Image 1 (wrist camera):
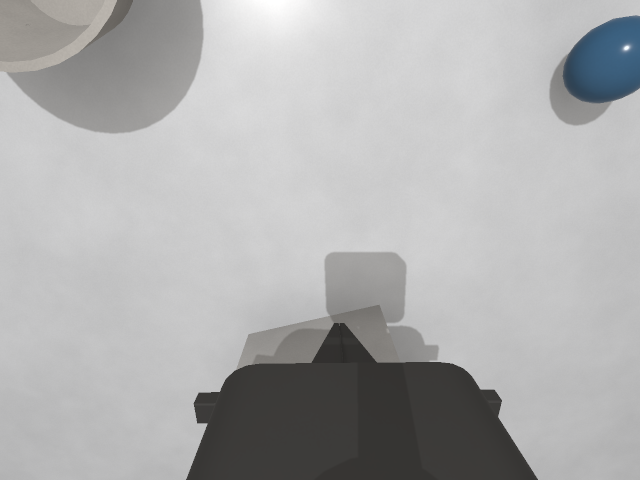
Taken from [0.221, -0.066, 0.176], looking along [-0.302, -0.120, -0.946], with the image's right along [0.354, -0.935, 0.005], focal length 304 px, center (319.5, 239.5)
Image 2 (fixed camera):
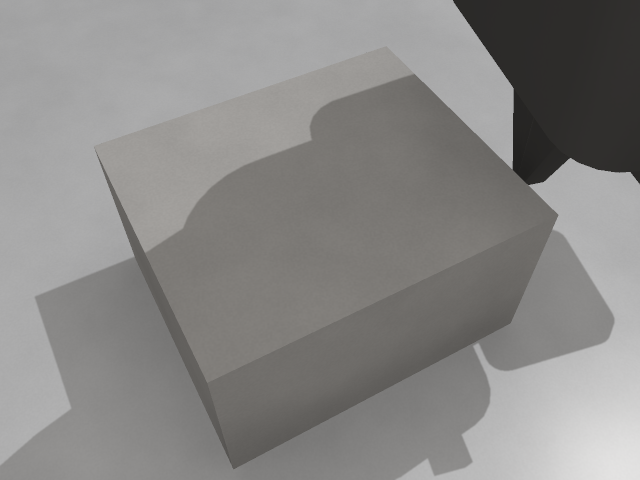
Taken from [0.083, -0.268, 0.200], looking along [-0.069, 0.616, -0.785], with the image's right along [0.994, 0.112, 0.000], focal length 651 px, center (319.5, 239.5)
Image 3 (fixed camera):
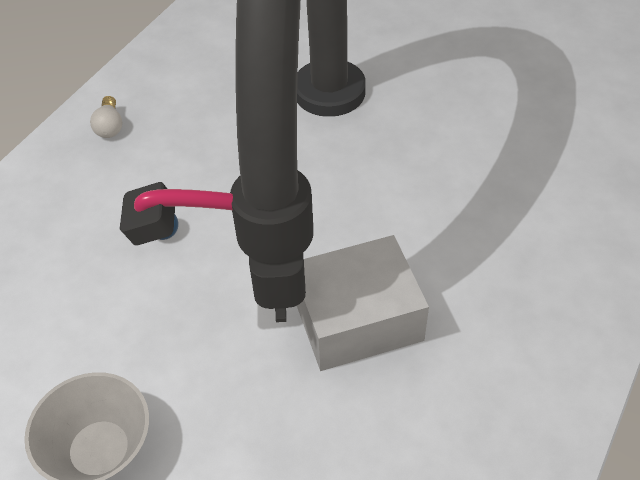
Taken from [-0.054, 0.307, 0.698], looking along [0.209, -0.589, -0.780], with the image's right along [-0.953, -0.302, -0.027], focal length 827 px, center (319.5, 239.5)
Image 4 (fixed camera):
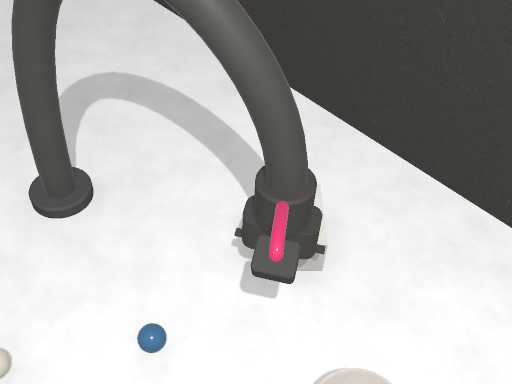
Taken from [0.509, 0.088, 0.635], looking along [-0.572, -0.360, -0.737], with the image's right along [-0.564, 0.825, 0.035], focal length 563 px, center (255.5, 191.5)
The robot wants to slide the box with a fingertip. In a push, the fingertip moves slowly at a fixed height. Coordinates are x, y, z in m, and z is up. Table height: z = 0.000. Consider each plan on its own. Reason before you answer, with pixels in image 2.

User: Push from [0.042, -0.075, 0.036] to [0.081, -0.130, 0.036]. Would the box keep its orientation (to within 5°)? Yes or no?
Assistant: Center of mass: [316, 240]
Path: [269, 103] to [359, 220]
Looking along the push, its line passes 0.014 m left of the center of mass.
Pushing on the left turns it clockwise.
Answer: No

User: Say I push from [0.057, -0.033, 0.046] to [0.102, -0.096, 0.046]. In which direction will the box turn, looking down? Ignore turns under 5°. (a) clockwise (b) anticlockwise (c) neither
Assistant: Center of mass: [316, 240]
Path: [321, 21] to [428, 132]
Looking along the push, its line passes 0.051 m left of the center of mass.
Pushing on the left turns it clockwise.
Answer: a
